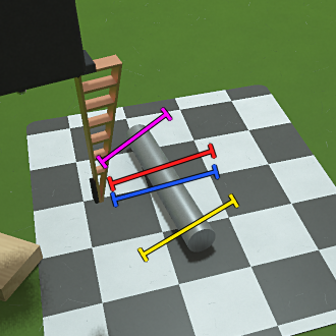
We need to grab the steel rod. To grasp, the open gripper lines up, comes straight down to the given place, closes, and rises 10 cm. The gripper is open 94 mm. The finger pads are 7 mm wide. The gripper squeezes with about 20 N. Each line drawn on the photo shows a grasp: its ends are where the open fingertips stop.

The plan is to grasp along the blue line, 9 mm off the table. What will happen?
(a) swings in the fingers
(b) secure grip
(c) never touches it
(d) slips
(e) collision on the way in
b
